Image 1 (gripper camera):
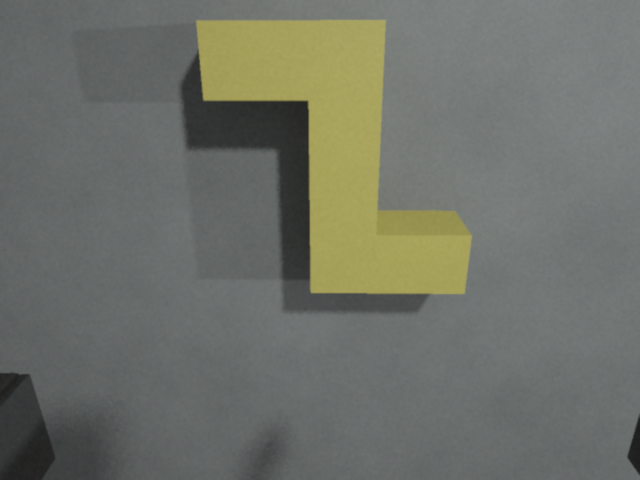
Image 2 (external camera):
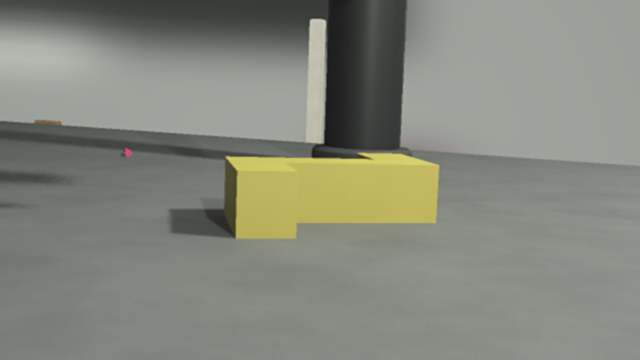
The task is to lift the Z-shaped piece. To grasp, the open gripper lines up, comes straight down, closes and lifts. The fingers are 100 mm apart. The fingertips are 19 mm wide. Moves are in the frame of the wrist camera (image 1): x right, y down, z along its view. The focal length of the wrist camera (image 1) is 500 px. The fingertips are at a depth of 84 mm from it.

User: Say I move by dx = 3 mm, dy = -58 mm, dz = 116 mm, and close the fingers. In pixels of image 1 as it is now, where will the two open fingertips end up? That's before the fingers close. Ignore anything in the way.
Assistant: (211, 171) and (460, 167)

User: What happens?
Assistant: The fingers miss it, and close on air.

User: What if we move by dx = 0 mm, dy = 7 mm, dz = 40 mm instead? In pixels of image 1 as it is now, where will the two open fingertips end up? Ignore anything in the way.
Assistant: (130, 388) and (532, 386)

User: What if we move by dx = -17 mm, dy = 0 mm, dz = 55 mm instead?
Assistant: (92, 347) and (451, 345)

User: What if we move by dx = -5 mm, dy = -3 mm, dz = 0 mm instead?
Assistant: (14, 396) and (606, 393)
